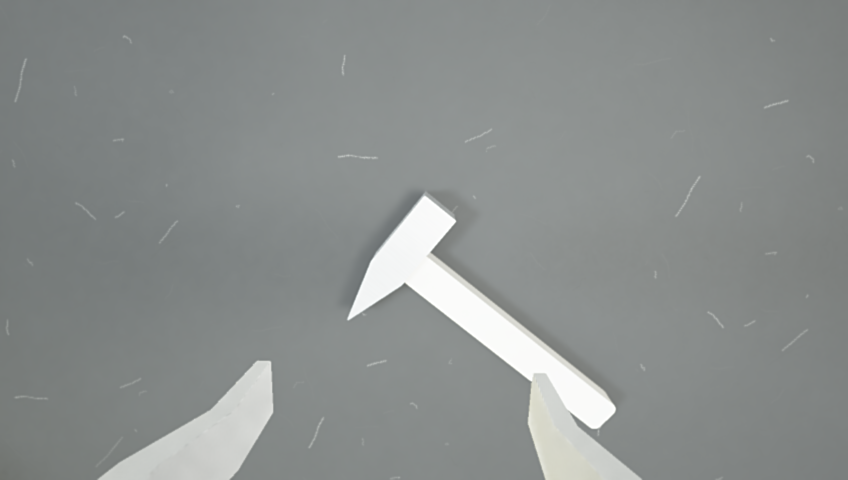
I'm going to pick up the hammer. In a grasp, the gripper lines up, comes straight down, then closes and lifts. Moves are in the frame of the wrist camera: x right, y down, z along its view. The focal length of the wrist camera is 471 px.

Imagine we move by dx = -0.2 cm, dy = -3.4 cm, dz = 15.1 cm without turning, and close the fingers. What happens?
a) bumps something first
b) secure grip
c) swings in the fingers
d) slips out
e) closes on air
b

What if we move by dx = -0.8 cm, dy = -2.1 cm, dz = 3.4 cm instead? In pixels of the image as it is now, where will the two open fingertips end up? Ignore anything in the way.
(279, 311) and (492, 319)

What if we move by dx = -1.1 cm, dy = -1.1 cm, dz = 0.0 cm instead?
(240, 355) and (498, 366)

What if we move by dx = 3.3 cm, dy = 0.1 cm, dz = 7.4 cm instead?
(387, 341) and (564, 349)

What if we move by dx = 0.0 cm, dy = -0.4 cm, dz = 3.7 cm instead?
(300, 350) and (510, 359)
